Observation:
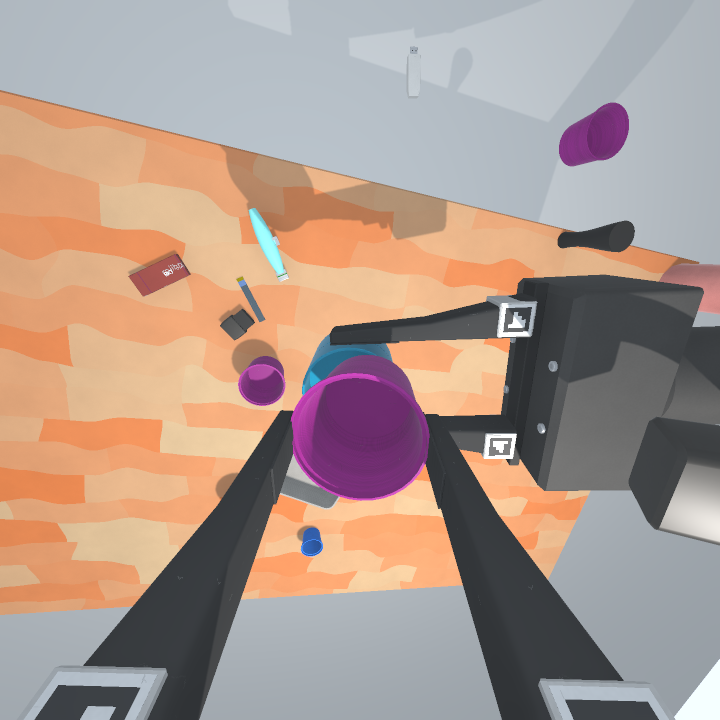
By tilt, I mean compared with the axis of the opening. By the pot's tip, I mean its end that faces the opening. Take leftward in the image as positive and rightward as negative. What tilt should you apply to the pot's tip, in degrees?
6°

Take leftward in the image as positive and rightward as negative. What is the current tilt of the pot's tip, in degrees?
-6°

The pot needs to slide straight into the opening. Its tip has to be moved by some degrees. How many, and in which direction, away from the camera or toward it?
6 degrees, toward the camera.

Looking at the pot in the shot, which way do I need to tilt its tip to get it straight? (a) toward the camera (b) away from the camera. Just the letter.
a

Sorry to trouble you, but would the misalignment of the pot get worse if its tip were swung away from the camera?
Yes

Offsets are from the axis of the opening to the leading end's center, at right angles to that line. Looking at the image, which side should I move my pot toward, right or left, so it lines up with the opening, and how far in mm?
Left, 9.4 mm
